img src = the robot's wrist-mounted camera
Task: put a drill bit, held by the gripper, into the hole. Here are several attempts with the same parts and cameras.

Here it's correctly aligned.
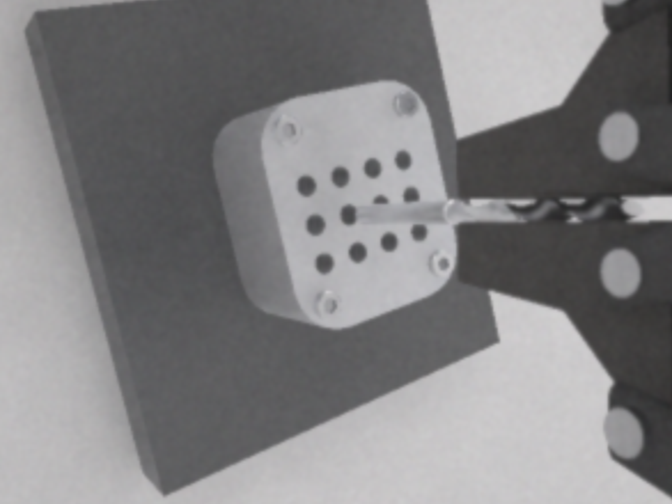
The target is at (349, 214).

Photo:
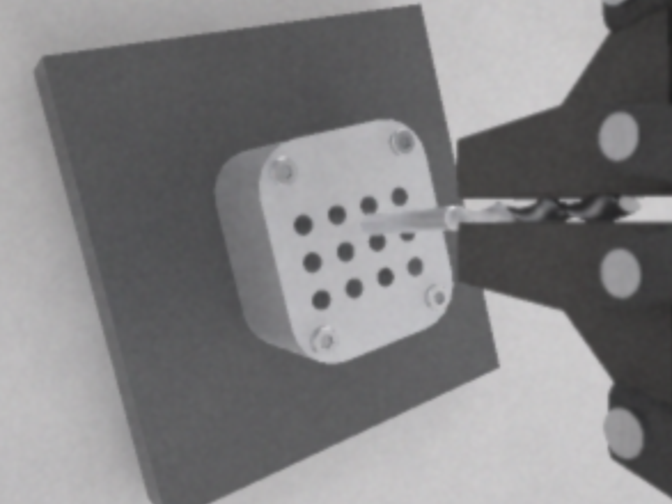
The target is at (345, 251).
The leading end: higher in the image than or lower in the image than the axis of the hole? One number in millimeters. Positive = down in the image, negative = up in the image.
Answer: -5

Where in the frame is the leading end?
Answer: (368, 224)

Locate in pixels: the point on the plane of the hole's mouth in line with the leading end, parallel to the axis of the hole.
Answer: (344, 224)

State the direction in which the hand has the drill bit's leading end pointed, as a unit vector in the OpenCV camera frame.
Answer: [-0.49, 0.07, 0.87]

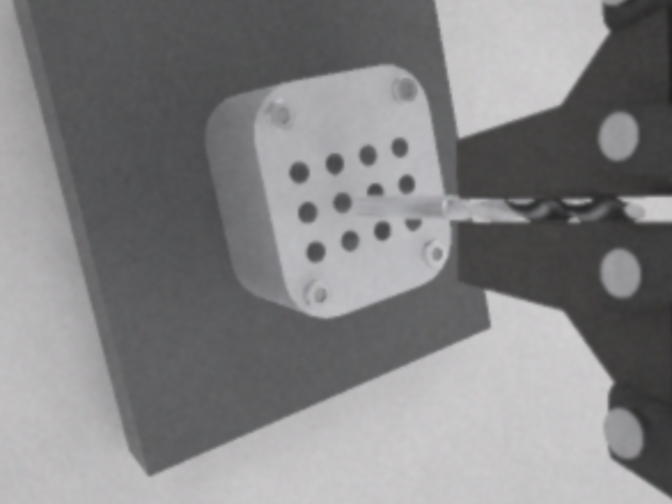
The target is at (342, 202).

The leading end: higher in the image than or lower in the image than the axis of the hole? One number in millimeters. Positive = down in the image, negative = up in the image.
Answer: 0

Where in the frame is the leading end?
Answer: (359, 206)

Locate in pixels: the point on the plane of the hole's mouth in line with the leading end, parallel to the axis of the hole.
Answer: (350, 205)

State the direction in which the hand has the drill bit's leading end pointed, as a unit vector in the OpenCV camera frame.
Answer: [-0.53, 0.00, 0.85]
